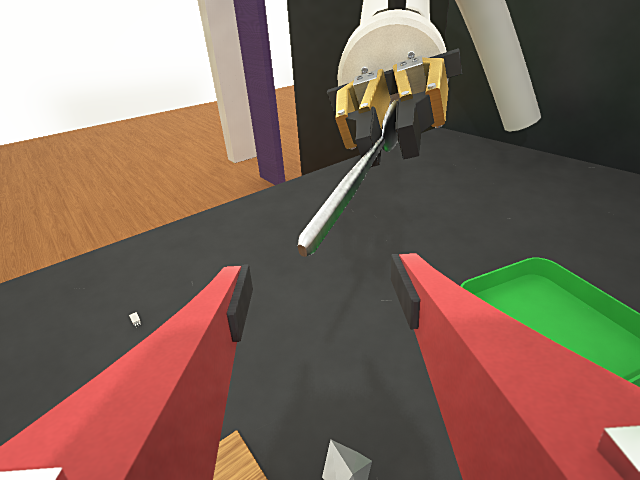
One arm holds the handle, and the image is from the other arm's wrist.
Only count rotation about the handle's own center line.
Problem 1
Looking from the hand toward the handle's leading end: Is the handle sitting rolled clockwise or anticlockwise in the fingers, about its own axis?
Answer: Anticlockwise

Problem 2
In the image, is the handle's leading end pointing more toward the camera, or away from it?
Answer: Toward
